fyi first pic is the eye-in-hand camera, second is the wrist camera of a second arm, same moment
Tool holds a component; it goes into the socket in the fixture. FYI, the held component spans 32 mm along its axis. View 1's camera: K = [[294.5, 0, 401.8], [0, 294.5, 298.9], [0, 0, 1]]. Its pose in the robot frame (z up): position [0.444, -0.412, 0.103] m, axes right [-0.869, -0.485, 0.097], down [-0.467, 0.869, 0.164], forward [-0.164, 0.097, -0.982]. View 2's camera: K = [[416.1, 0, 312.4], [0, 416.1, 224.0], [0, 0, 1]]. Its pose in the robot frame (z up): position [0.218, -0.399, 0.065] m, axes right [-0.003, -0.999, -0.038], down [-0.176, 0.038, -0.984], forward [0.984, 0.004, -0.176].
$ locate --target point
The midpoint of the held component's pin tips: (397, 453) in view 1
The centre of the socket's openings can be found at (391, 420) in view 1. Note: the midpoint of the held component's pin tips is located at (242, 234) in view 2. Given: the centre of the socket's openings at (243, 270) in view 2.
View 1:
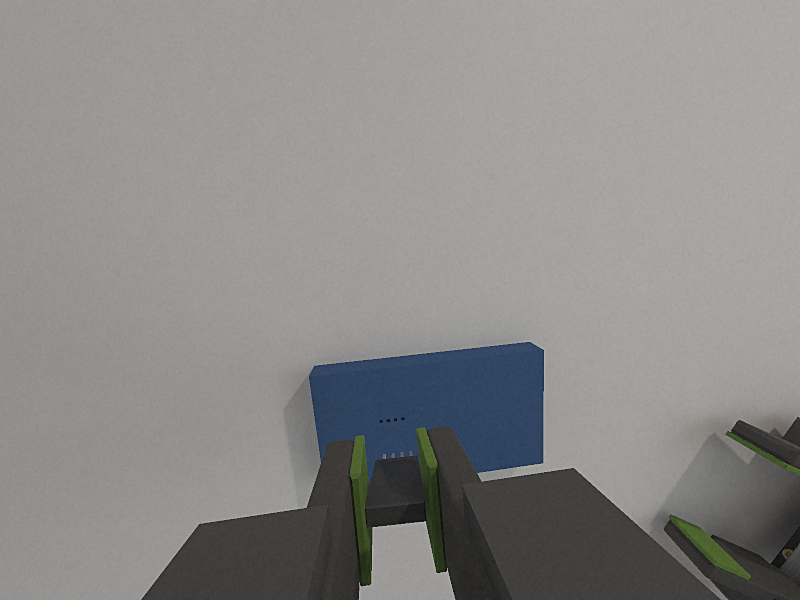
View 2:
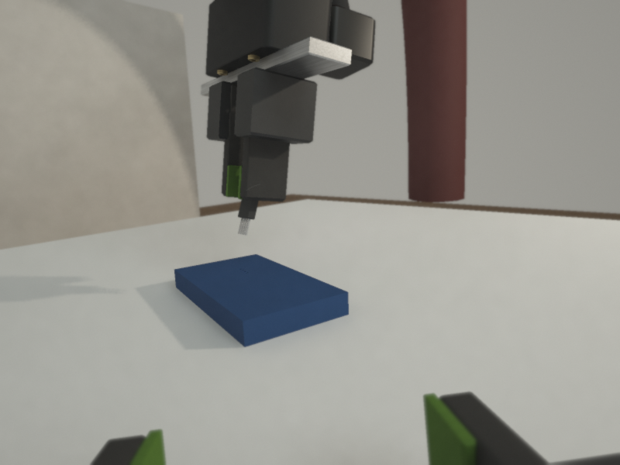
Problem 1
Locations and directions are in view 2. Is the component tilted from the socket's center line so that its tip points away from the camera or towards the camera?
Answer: towards

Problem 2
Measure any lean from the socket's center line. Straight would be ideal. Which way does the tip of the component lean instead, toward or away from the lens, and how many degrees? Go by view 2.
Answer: Toward the lens, 11°

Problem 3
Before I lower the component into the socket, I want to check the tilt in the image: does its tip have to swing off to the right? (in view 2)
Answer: Yes

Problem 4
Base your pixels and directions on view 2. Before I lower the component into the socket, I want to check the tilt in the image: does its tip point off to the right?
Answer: No

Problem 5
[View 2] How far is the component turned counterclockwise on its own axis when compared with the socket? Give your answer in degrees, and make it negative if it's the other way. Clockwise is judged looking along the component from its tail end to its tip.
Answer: 0

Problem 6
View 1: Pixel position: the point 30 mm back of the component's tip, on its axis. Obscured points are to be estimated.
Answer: (395, 510)

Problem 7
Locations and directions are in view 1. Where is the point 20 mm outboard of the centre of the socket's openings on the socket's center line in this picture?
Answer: (396, 461)

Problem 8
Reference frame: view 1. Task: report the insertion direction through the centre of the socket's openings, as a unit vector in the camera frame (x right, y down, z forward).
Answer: [-0.10, -0.16, 0.98]

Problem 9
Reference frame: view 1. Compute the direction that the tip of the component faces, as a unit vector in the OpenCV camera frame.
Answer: [0.00, 0.17, 0.99]

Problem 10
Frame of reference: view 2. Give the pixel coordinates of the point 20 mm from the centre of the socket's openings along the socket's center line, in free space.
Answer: (240, 229)

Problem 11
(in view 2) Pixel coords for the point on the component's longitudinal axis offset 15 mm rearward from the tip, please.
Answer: (249, 203)

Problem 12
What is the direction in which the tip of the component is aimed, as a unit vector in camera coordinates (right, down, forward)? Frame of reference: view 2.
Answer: [-0.20, 0.98, -0.07]

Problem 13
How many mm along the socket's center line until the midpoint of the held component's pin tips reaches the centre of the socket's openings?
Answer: 17.7 mm

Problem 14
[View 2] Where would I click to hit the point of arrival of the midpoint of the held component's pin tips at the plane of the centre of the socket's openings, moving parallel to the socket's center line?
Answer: (244, 270)

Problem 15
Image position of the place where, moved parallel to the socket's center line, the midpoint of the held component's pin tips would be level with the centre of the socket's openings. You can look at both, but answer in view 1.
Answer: (393, 419)
